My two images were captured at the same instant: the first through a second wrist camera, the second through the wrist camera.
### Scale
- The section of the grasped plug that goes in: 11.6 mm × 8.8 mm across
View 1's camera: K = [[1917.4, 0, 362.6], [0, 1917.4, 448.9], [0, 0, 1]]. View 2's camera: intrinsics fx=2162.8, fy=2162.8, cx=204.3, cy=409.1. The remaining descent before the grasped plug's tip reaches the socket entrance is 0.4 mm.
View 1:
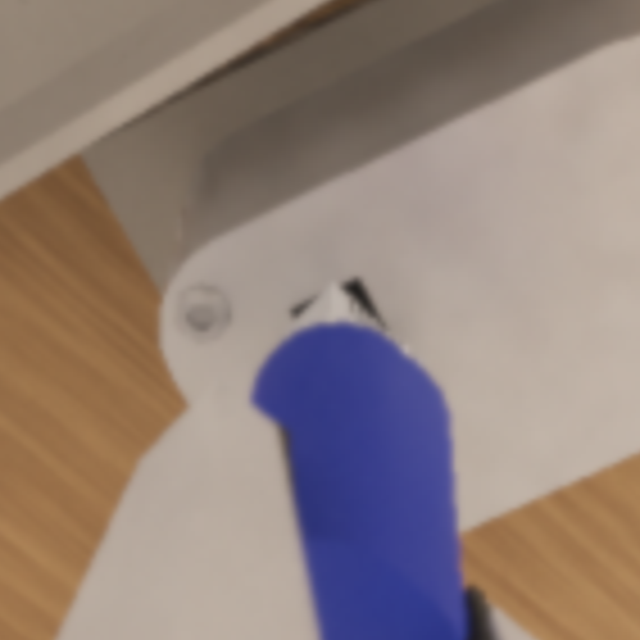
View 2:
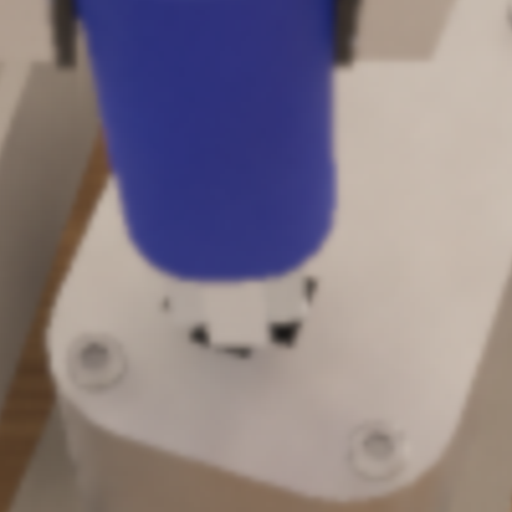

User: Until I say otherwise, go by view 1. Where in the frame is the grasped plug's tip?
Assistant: [354, 348]

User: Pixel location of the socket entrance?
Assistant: [353, 348]

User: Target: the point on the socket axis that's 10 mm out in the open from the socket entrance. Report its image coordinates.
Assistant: [356, 390]

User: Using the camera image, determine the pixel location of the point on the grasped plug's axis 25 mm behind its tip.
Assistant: [348, 460]

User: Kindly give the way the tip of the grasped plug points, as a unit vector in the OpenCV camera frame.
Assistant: [0.02, -0.41, 0.91]

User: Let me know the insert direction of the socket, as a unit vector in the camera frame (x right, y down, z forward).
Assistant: [-0.02, -0.42, 0.91]

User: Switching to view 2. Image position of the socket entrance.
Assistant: [240, 293]

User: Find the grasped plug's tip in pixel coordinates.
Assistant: [239, 290]

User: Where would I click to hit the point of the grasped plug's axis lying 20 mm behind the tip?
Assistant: [226, 176]

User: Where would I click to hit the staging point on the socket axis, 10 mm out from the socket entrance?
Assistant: [238, 238]

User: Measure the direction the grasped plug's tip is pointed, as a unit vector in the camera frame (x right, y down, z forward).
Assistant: [0.07, 0.40, 0.92]

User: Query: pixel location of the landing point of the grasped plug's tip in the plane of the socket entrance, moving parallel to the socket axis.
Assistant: [239, 292]

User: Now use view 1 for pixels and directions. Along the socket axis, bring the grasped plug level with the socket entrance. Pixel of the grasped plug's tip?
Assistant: [354, 346]

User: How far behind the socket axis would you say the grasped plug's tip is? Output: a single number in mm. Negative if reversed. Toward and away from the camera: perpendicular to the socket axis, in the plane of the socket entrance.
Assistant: -0.2

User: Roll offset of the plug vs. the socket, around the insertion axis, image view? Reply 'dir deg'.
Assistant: ccw 20

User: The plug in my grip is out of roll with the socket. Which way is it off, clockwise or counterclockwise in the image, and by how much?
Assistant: Counterclockwise, by 20°.

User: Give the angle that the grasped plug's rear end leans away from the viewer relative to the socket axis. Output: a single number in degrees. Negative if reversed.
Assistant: -1

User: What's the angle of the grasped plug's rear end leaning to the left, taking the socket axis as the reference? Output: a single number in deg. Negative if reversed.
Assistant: +2

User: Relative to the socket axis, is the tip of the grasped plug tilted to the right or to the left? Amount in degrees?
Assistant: right, 2°

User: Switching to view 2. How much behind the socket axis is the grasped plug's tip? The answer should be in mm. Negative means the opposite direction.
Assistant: +0.2
